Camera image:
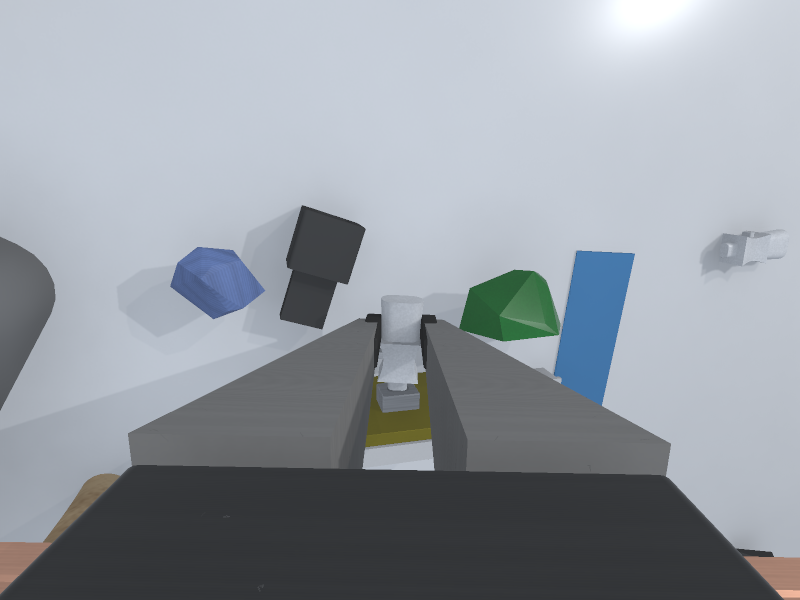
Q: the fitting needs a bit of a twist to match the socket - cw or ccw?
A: ccw
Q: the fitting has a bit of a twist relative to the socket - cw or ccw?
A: cw
